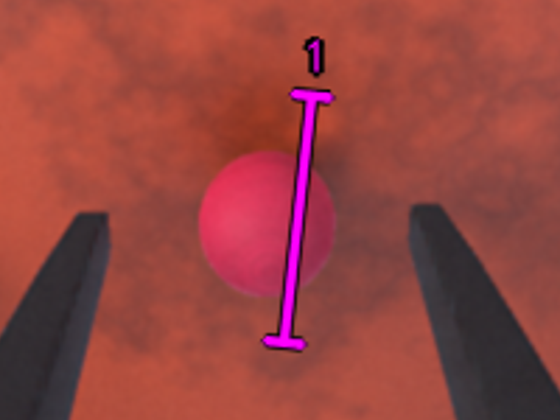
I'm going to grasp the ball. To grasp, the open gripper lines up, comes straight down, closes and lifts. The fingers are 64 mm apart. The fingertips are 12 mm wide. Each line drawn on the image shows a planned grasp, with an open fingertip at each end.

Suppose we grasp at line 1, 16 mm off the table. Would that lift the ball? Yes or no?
Yes
